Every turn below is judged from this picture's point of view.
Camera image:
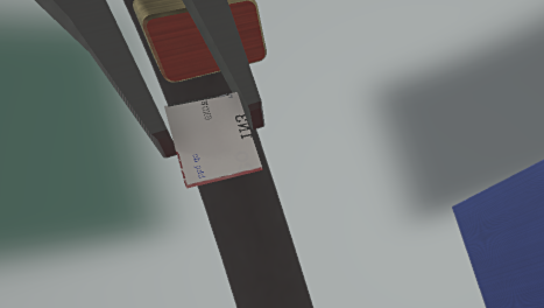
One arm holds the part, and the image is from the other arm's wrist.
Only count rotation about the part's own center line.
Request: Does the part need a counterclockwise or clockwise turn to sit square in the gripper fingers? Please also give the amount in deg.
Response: Clockwise, 2 deg
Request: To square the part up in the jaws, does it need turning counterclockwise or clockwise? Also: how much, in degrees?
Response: Clockwise, 2 deg
